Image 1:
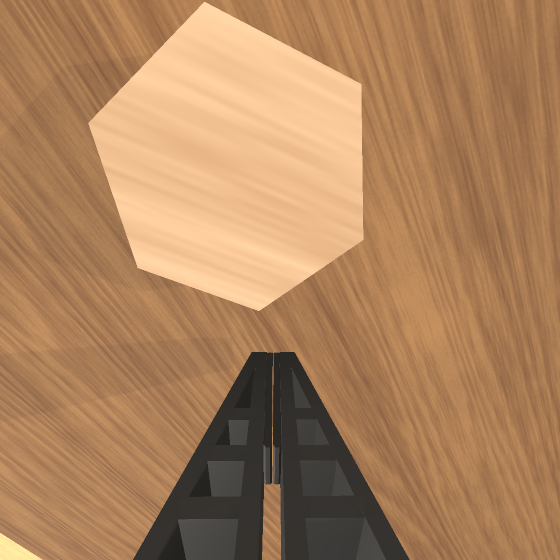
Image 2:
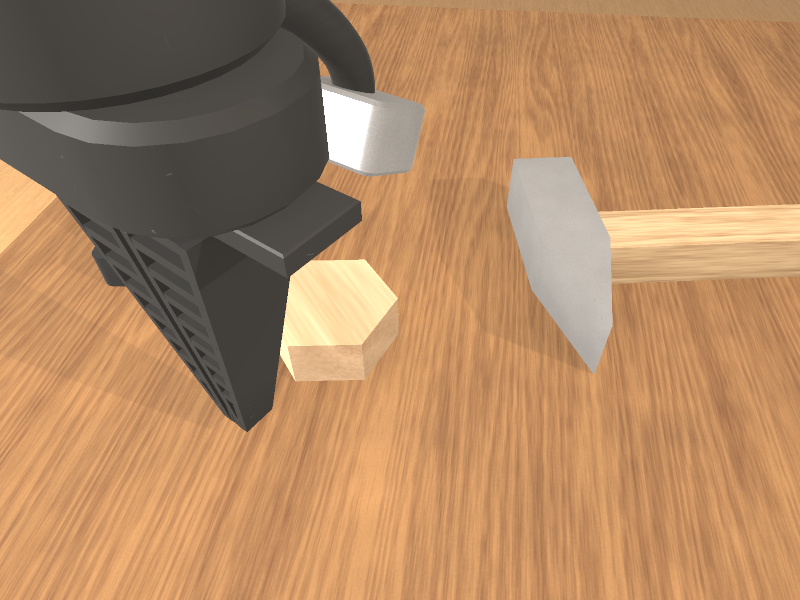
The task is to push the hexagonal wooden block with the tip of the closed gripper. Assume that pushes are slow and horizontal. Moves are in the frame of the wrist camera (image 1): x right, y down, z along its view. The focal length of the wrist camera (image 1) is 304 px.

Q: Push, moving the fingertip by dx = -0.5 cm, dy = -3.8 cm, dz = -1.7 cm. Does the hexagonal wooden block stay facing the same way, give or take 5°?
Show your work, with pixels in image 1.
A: The push goes from [273, 368] to [250, 241].
In image 1, it goes mostly up.
The center of mass is at [242, 180].
The push's line passes through the center of mass.
Pushing up, through the center of mass, slides it with almost no turn.
Answer: Yes.

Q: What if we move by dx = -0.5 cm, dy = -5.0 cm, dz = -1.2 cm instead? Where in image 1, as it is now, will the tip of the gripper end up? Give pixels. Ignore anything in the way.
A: [252, 199]

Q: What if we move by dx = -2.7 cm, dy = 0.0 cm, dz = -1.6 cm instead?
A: [168, 386]
